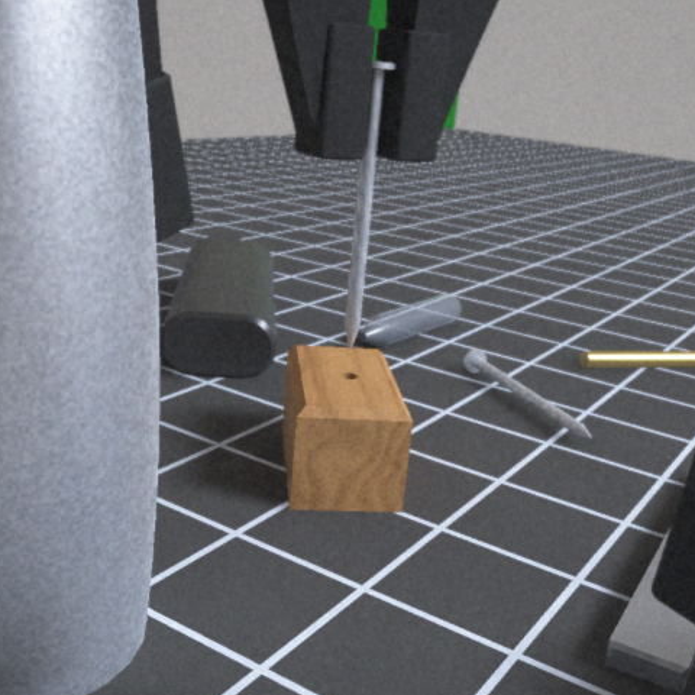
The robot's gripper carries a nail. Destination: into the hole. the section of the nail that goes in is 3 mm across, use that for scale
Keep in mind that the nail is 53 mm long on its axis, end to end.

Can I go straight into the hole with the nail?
Yes. It's lined up and straight, so push it straight in.

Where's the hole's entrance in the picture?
[348, 375]

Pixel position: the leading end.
[350, 348]

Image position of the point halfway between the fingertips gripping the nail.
[365, 156]

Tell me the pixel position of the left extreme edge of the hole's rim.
[339, 375]

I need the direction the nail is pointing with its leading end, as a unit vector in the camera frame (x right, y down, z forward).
[-0.09, 0.94, 0.34]

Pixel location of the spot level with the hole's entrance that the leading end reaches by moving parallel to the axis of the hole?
[347, 375]

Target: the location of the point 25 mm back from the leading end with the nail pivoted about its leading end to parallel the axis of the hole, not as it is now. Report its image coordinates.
[361, 221]
